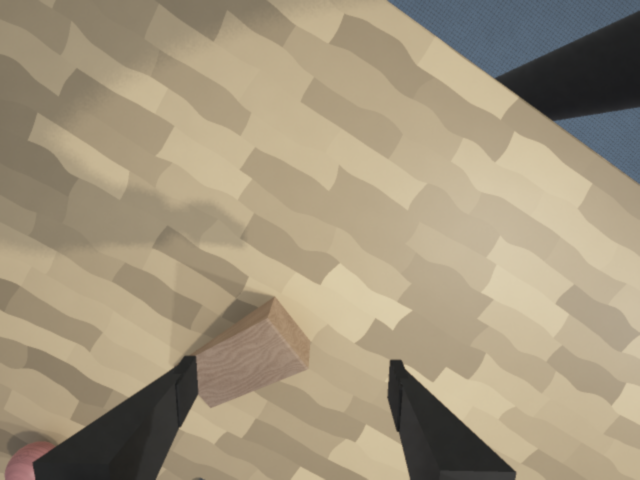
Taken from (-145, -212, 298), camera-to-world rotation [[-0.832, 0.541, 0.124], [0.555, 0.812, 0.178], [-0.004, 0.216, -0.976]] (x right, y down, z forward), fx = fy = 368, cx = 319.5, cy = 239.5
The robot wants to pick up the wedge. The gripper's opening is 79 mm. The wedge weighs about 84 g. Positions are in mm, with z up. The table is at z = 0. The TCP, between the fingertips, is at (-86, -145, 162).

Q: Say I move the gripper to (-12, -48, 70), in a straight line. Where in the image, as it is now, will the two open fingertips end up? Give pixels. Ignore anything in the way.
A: (241, 452) and (349, 454)

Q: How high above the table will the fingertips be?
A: 70 mm

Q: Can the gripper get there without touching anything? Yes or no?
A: Yes

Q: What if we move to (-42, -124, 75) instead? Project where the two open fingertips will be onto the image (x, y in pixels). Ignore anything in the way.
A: (208, 356) and (326, 359)

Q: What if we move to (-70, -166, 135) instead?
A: (164, 327) and (328, 331)

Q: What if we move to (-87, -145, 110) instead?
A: (229, 320) and (373, 323)
